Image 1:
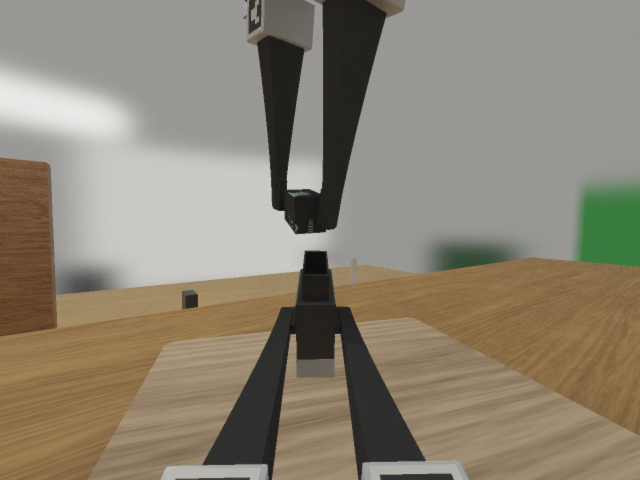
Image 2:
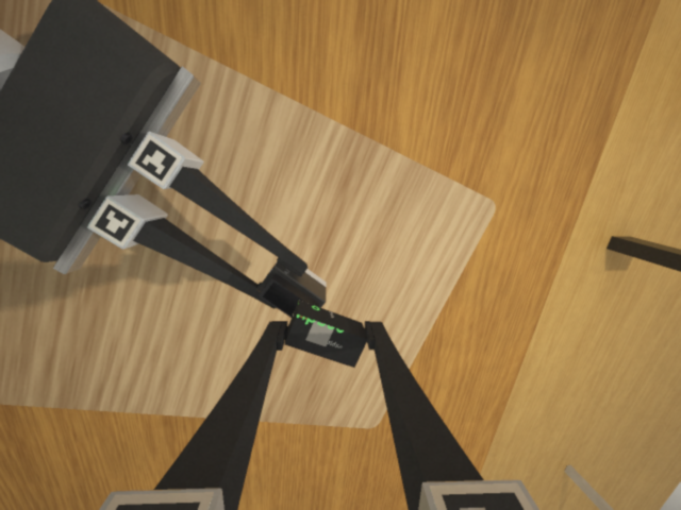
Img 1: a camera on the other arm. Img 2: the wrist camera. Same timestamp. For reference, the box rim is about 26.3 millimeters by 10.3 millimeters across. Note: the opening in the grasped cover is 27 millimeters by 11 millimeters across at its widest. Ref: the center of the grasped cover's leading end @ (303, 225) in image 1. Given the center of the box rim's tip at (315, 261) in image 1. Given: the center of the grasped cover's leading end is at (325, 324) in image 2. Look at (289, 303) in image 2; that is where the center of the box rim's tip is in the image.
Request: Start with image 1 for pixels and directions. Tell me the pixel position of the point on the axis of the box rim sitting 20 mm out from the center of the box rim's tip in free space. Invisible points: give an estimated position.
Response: (315, 215)

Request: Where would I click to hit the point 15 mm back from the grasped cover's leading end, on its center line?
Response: (303, 192)

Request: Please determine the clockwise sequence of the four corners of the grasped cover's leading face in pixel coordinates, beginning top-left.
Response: (284, 219), (310, 218), (326, 232), (295, 234)

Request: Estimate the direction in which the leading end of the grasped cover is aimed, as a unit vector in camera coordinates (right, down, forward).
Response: [-0.01, 0.96, 0.29]

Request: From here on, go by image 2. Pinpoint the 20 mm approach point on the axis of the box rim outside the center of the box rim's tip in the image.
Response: (282, 321)

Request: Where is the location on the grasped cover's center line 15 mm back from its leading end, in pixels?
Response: (326, 341)

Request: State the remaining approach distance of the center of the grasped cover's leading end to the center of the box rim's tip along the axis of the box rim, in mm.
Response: 11.0 mm

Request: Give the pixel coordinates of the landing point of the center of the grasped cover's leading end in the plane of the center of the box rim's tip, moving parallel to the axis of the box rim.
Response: (325, 314)

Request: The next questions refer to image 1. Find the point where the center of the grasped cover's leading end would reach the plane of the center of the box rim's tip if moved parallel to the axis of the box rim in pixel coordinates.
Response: (303, 248)

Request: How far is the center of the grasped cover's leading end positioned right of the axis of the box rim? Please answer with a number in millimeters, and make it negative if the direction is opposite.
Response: -5.3

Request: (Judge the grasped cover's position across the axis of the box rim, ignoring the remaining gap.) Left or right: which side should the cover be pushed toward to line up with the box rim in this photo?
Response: right

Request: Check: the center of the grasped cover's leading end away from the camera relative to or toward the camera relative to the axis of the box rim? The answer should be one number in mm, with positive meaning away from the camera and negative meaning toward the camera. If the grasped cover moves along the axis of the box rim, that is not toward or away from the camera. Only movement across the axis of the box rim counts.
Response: 16.7

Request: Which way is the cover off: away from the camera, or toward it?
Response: away

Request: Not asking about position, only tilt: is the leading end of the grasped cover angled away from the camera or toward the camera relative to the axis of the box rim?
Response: Toward

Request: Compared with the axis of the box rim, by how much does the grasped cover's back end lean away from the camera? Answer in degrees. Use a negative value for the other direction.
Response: 2

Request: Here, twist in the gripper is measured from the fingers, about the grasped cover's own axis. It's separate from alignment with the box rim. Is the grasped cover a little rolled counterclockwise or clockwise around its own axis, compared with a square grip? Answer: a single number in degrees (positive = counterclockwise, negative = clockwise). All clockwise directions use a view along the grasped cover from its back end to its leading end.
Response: -22

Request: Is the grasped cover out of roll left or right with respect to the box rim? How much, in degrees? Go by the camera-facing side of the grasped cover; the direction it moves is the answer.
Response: Right, 15°

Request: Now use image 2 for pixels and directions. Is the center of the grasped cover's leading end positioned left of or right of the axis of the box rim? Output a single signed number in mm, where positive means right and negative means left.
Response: 17.2

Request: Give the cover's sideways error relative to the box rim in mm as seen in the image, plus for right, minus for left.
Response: +17.2 mm
